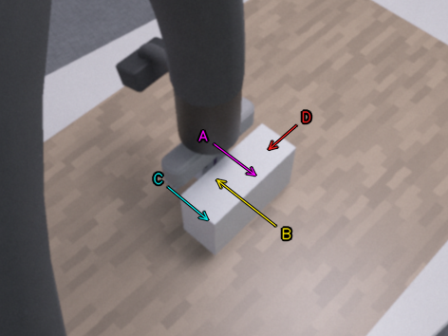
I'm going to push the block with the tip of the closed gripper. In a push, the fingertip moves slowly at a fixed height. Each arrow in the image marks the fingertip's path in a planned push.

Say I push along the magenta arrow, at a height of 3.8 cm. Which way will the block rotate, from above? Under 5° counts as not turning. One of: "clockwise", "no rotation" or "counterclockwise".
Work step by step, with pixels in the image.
The push goes from (214, 144) to (255, 175).
In the image, it goes mostly right.
The center of mass is at (238, 189). Projected to the push's height, it's at (239, 185).
The push's line passes above the center of mass.
Pushing right, above the center of mass, turns it clockwise.
Answer: clockwise
